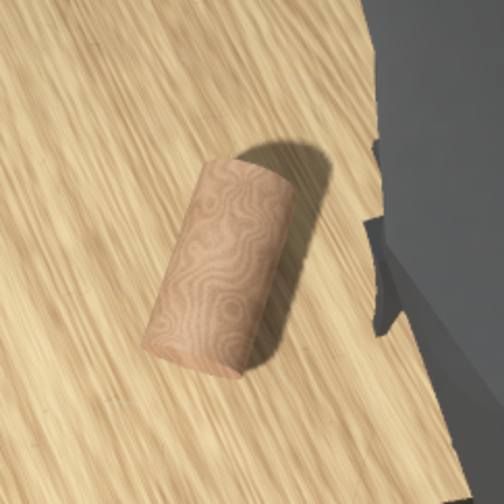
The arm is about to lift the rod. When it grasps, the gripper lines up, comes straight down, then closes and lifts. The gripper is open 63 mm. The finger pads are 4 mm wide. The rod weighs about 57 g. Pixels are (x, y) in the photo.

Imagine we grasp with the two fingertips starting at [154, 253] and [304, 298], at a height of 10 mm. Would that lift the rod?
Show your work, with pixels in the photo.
Way in: clear.
The fingers overlap it by 30 mm from their tips.
Width at the pads: 39 mm
Once gripped, the pads press on it head-on.
Weight: about 57 g
Center of mass: [221, 270], 2 mm horizontally from the middle of where it's gripped
The pads can hold that.
Answer: Yes.
